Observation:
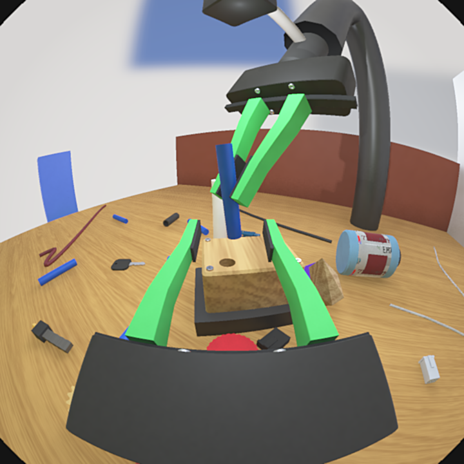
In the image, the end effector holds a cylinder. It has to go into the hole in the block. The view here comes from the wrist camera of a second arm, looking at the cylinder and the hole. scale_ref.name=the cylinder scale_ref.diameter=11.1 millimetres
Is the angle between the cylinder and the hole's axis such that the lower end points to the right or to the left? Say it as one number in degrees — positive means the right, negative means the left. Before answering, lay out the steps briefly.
Lower end at (234, 236)
50 mm back along its center line: (226, 169)
If it were straight, that would be at (235, 168)
The difference has a component of 8.6 px to the left
At about 1.48 px/mm, that's 8.6 / 1.48 = 5.8 mm
Its top leans asin(5.8 / 50) = 7° that way, so its lower end points to the right
Answer: 7
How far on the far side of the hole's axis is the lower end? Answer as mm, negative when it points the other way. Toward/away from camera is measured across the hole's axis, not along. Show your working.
Lower end at (234, 236), hole at (227, 262)
Gap along the axis ≈ 15.2 mm
Pushed straight in, it lands at (234, 253)
Its miss has a component of 8.5 px further from the camera
Scale that way ≈ 0.66 px/mm
Offset = 8.5 / 0.66 = 12.9 mm
Answer: 12.9
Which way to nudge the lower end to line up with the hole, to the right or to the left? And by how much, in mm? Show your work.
Lower end at (234, 236), hole at (227, 262)
Gap along the axis ≈ 15.2 mm
Pushed straight in, it lands at (234, 253)
Its miss has a component of 6.9 px to the right
Scale that way ≈ 1.32 px/mm
Offset = 6.9 / 1.32 = 5.2 mm
Answer: 5.2 mm left
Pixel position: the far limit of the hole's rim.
(227, 258)
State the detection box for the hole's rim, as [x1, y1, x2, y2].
[219, 258, 235, 266]
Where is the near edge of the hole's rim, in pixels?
(227, 266)
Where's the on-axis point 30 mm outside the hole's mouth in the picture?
(227, 223)
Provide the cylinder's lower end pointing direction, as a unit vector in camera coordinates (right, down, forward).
[0.11, 0.90, 0.42]
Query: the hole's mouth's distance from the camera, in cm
14.1 cm
